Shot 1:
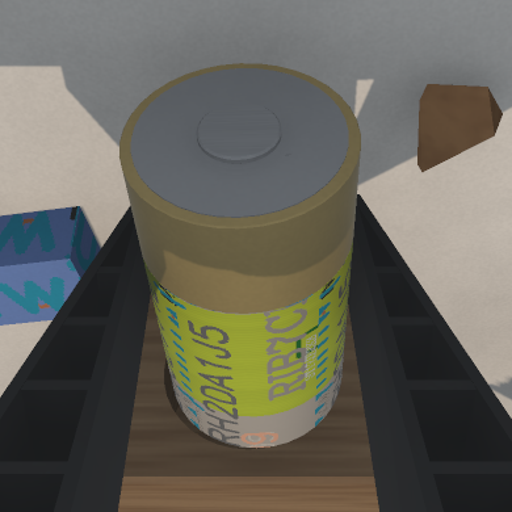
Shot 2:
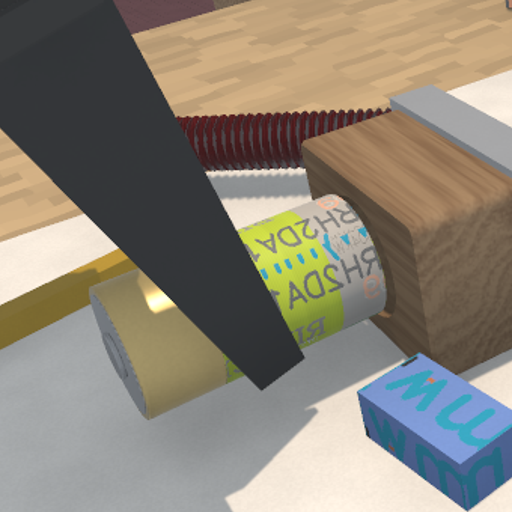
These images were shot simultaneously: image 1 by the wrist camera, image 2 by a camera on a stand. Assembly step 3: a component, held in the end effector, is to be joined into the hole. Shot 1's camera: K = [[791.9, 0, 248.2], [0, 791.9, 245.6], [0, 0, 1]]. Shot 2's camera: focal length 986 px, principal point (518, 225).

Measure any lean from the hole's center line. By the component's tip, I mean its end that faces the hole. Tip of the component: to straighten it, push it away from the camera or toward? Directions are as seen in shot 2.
Toward
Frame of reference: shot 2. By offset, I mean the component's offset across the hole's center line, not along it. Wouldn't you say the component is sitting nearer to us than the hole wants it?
No
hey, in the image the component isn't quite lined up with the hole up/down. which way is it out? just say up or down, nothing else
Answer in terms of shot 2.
up
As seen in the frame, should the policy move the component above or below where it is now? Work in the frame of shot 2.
Below
